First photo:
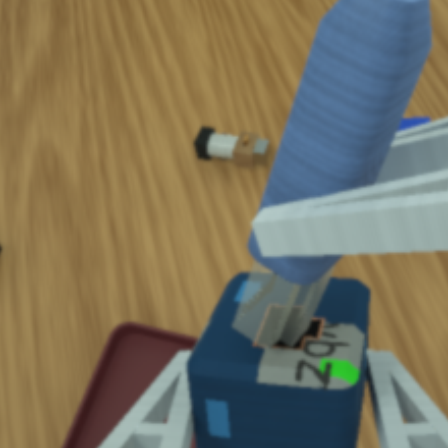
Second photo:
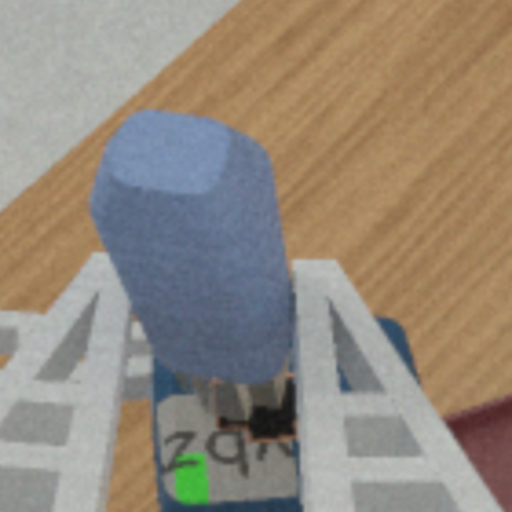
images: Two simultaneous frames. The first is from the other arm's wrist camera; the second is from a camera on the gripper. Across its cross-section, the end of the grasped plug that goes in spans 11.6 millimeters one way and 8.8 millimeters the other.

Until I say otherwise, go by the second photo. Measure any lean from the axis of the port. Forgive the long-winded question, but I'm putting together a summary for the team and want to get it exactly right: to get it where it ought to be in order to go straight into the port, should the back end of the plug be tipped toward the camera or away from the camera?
Away
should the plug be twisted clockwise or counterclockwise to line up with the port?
counterclockwise
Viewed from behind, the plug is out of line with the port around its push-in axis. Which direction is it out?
Clockwise
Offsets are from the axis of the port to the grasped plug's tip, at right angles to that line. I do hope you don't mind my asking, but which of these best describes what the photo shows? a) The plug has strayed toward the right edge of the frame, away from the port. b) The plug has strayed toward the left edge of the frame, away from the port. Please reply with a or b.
b
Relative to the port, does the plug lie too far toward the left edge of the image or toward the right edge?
It lies too far toward the left edge.
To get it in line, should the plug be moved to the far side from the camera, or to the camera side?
To the camera side, 1.1 mm.
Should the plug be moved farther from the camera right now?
No
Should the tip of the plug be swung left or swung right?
It should be swung left.
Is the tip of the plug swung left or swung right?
It's swung right.
